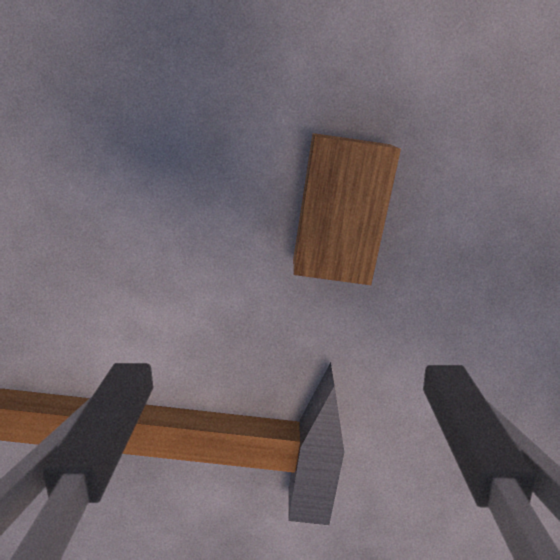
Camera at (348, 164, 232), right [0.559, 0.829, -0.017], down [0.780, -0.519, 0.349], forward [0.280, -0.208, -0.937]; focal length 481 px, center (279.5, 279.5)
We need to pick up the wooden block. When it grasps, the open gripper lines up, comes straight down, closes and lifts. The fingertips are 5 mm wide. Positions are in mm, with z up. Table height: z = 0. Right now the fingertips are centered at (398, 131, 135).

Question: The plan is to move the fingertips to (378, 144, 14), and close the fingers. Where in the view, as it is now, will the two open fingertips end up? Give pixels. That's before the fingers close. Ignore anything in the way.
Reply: (219, 185) and (358, 185)

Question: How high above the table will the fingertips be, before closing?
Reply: 14 mm

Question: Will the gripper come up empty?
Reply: Yes.

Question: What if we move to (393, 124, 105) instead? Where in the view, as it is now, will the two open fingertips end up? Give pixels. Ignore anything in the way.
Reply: (152, 320) and (367, 321)

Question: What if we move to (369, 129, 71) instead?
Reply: (145, 217) and (329, 218)
